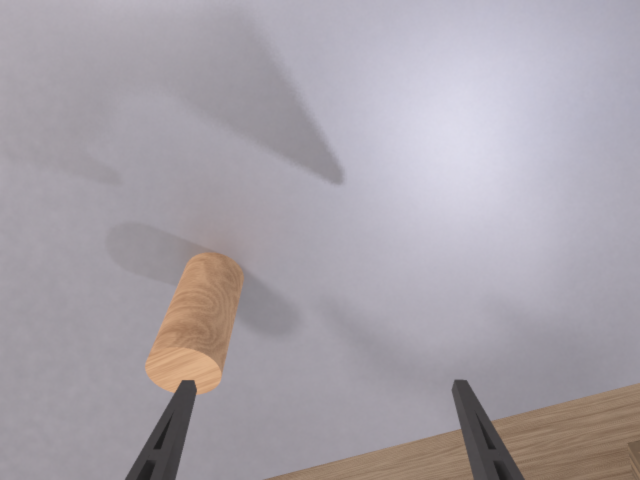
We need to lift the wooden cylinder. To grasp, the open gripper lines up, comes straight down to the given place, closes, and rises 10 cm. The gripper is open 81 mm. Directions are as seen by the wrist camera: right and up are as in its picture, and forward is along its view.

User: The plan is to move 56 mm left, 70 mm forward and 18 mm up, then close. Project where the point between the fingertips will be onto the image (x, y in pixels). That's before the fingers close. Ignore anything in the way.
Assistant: [205, 297]

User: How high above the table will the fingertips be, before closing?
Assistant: 18 mm

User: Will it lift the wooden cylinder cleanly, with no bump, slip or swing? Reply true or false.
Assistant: true

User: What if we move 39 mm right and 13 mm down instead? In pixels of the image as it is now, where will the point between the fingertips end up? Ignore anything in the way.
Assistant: [446, 427]

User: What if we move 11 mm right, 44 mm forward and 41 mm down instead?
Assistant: [348, 449]
